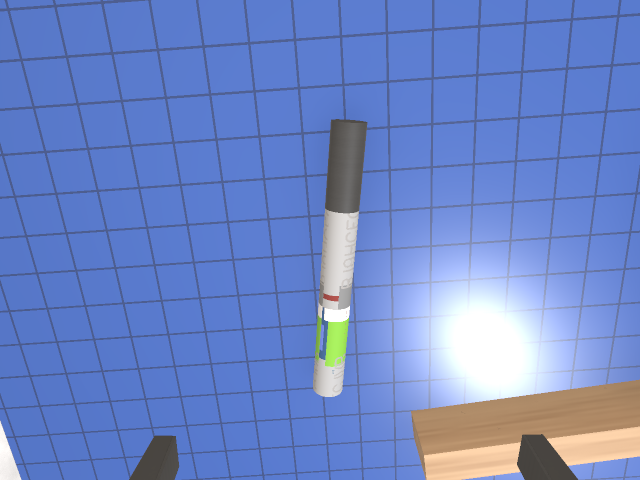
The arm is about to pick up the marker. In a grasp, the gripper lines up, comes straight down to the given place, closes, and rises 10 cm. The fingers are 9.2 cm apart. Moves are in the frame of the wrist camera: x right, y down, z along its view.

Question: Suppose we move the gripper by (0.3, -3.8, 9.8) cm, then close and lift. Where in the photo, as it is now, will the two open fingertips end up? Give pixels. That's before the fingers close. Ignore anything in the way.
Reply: (245, 278) and (437, 279)

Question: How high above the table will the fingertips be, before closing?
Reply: 1.5 cm

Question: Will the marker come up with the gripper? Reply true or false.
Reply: false

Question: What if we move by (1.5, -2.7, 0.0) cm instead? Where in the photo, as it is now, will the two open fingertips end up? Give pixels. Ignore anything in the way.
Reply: (232, 351) and (573, 351)

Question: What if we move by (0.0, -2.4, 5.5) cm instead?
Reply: (221, 324) and (458, 323)

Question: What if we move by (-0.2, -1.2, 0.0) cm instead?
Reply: (170, 404) and (512, 403)

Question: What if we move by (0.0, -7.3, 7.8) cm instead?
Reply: (232, 202) and (443, 203)

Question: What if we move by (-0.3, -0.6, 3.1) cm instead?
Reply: (196, 390) and (470, 389)
